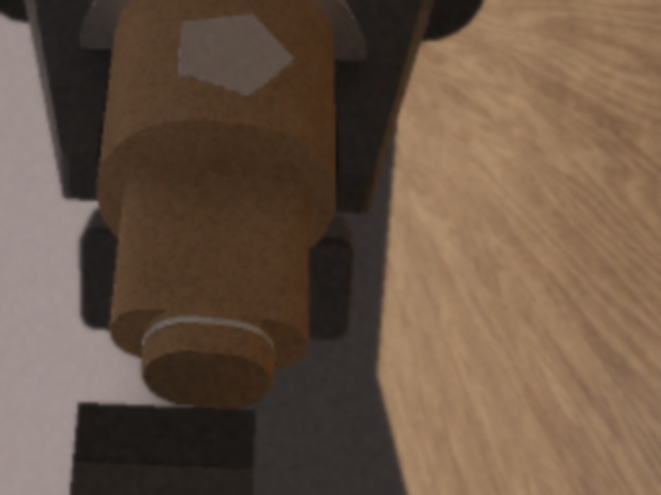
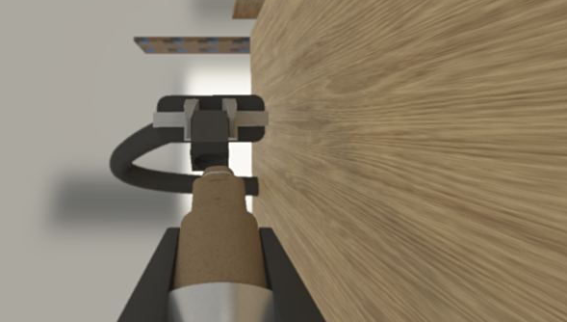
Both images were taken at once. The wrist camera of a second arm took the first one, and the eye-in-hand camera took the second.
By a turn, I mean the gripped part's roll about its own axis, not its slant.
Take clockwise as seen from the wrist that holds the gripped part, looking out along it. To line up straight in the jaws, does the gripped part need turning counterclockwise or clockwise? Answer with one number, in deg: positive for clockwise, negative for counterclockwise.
4.5
